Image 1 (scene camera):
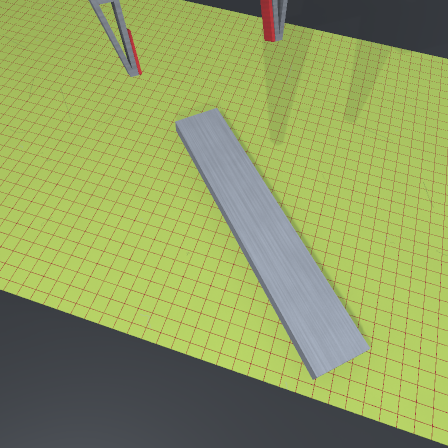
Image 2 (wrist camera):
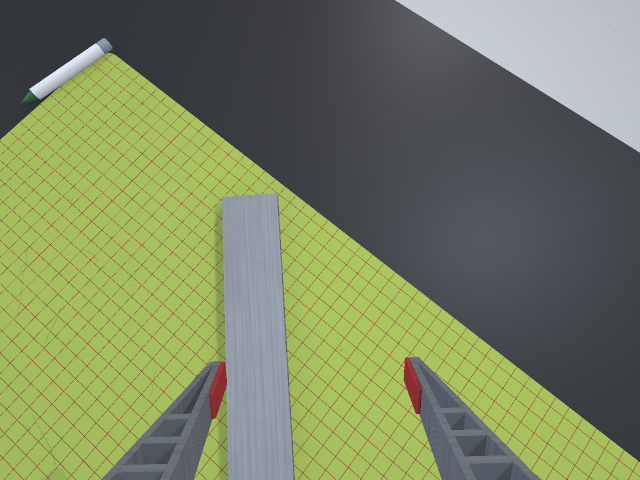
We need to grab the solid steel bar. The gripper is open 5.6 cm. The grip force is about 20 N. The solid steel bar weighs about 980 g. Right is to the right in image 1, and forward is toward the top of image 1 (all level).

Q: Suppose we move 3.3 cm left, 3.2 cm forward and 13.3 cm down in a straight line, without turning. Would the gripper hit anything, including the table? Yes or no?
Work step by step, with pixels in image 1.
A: Path of the gripper's tip: (206, 56) to (166, 180)
Height above the table: 17.3 cm to 4.1 cm
Nothing is in the way.
Answer: No
